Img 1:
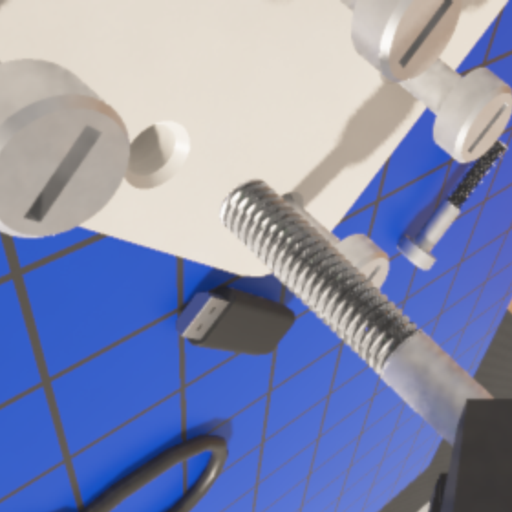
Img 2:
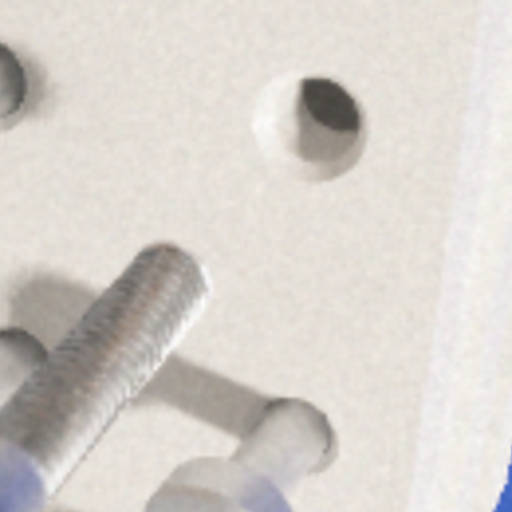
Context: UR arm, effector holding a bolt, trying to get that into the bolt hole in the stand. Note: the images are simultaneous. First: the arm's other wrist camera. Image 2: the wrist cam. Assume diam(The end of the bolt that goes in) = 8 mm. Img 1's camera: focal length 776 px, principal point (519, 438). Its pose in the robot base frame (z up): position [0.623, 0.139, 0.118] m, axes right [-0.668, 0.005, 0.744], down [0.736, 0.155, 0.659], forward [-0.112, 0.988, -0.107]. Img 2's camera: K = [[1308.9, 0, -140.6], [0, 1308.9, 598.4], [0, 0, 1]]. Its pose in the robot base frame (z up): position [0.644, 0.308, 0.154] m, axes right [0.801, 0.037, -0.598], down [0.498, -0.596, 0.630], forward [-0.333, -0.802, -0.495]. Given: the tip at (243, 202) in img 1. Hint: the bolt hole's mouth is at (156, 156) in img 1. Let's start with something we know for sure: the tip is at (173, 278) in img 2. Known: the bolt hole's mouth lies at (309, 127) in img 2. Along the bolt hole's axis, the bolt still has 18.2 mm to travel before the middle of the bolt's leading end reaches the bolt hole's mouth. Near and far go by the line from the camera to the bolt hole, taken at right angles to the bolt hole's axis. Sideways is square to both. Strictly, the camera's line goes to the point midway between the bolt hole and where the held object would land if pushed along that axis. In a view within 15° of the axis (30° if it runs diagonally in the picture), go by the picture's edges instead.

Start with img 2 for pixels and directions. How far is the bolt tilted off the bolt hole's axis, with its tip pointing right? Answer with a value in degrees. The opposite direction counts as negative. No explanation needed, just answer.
-2
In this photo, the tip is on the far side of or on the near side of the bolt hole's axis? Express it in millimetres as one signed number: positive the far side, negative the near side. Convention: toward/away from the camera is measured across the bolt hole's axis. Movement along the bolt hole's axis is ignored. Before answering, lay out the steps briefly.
Img 2: tip at (173, 278), bolt hole at (309, 127)
Img 1: tip at (243, 202), bolt hole at (156, 156)
Let g be the gap along the axis, d the offset away from img 2's camera, and s the offset to the right in img 2
s ≈ 0.5 mm
In img 2 it looks 16.4 mm out along the axis: 0.56 g + 0.83 d = 16.4
In img 1 it looks 10.5 mm out along the axis: 0.8 g - 0.54 d - 0.27 s = 10.5
Solving: g = 18.3 mm, d = 7.4 mm
=> 7.4
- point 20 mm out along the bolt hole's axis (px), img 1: (258, 246)
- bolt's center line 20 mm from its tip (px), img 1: (351, 305)
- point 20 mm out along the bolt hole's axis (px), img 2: (208, 234)
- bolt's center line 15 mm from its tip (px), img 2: (93, 373)
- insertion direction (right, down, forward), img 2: [0.60, -0.63, 0.50]
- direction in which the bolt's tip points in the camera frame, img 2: [0.57, -0.65, 0.50]
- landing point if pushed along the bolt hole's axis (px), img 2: (263, 182)
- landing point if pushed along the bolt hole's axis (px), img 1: (144, 114)
